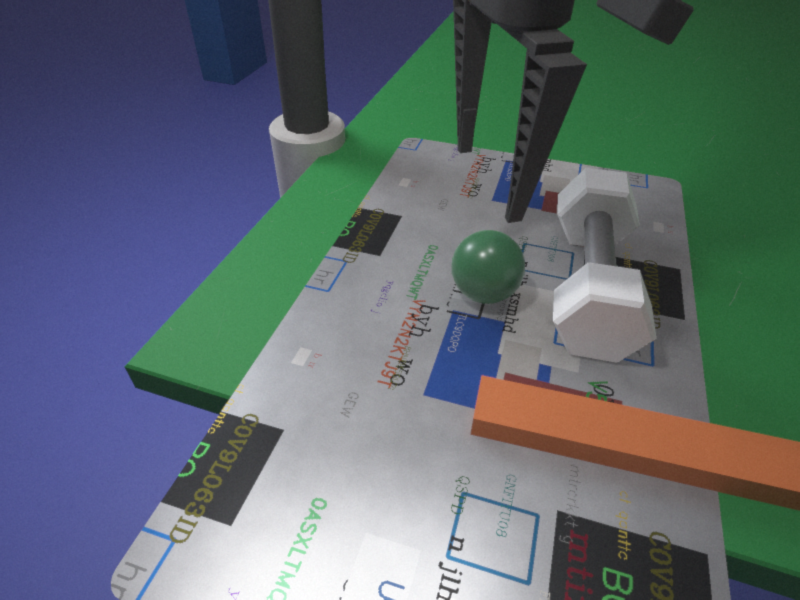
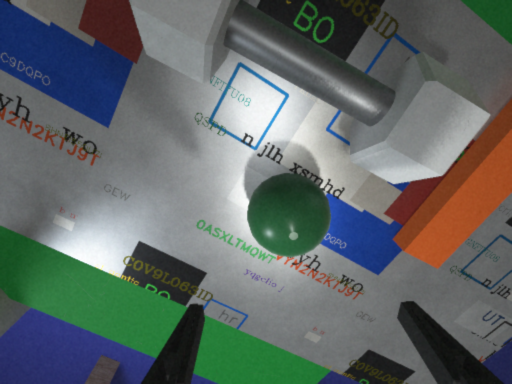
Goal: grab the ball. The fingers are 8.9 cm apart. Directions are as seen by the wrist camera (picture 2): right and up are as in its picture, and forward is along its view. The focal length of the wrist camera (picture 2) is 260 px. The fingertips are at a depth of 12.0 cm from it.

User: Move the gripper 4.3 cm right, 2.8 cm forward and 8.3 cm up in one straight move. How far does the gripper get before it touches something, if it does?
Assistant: About 8.0 cm

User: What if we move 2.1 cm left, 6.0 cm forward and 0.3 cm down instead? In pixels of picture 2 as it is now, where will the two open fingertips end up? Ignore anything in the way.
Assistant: [190, 275] and [319, 274]

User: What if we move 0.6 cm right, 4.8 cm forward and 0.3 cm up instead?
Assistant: [227, 273] and [366, 271]

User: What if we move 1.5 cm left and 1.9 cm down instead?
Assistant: [172, 353] and [366, 351]
